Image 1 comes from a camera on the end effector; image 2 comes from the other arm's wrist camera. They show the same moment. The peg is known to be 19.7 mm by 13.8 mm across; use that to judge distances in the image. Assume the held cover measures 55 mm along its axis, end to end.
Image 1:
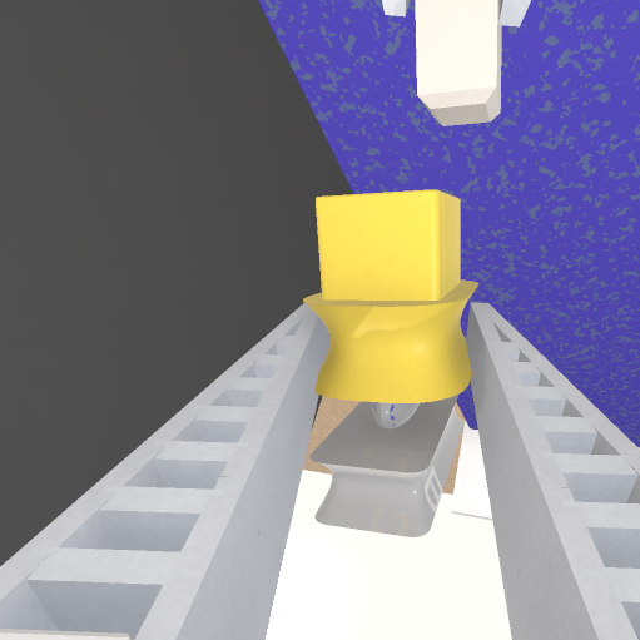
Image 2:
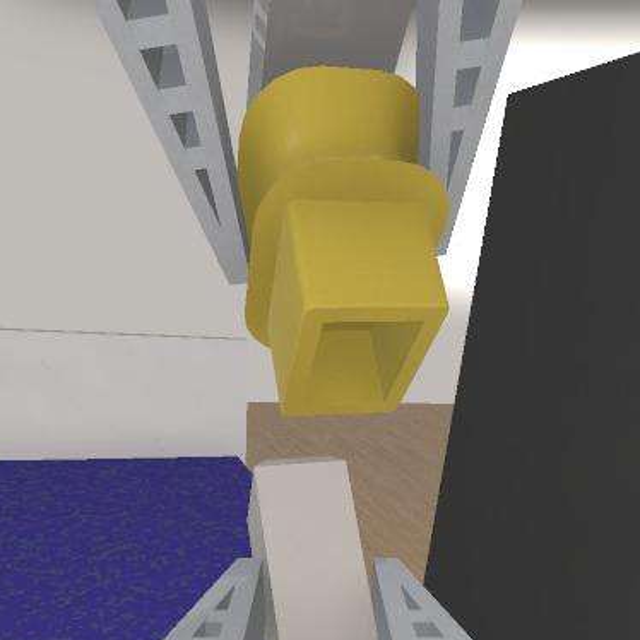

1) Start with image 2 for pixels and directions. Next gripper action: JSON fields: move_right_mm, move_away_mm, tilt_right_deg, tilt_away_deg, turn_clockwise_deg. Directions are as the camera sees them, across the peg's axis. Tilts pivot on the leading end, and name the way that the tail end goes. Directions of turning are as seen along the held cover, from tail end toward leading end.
{"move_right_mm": -13.7, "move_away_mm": 4.5, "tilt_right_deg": 0, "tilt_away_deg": 0, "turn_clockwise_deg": 1}
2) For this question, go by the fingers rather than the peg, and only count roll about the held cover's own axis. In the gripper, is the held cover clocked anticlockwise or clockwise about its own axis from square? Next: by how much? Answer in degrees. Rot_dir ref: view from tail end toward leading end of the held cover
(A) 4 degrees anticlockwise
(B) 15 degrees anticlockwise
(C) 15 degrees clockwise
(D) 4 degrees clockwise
B
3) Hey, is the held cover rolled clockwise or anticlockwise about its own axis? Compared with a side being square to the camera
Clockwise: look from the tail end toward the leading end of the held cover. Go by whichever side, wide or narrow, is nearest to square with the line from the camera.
Anticlockwise
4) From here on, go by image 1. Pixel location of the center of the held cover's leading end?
(394, 197)
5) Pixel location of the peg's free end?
(462, 116)
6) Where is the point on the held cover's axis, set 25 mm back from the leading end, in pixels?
(398, 325)
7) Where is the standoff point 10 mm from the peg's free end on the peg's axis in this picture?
(462, 170)
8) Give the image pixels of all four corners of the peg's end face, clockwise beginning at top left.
(430, 109), (485, 103), (490, 122), (443, 126)
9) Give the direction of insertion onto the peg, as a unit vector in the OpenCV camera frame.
[-0.04, -0.97, -0.22]
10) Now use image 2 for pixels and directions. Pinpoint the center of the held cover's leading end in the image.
(357, 367)
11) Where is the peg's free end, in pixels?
(290, 481)
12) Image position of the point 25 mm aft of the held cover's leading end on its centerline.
(332, 237)
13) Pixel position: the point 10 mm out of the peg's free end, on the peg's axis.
(282, 426)
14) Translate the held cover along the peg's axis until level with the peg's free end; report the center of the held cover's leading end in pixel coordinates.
(373, 452)
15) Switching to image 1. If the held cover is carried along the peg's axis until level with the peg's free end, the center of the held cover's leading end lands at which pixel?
(391, 113)
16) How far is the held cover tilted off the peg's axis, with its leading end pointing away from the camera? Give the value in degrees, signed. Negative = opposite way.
0
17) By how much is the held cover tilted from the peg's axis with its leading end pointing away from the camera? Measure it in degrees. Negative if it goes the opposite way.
0
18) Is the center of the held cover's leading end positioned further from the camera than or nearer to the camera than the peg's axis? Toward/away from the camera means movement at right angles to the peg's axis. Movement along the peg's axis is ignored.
Nearer
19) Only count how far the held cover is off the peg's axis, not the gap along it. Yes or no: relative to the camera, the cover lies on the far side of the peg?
No
